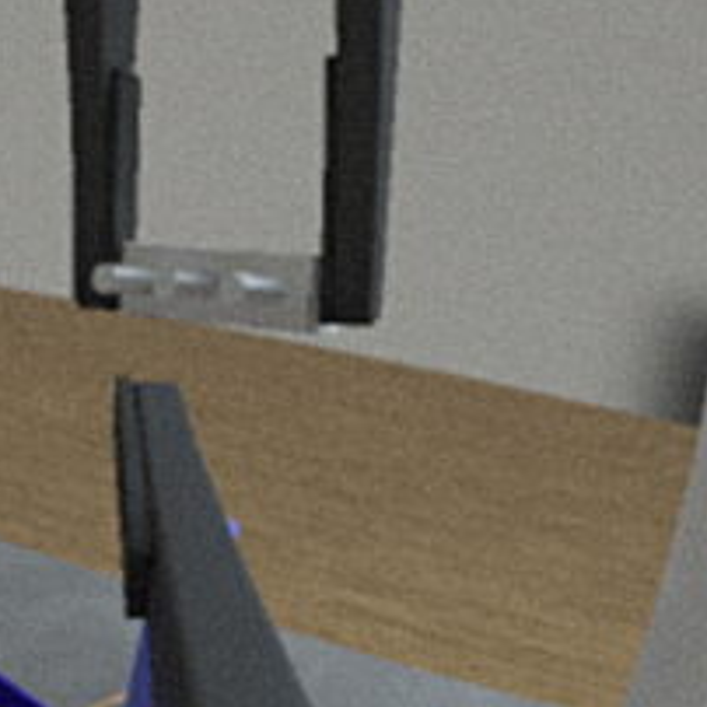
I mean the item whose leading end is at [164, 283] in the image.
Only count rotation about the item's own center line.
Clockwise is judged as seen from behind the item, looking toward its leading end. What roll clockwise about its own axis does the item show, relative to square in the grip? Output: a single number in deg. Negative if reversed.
-2

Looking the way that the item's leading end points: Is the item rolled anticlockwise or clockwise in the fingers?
Anticlockwise

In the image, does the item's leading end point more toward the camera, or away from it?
Toward
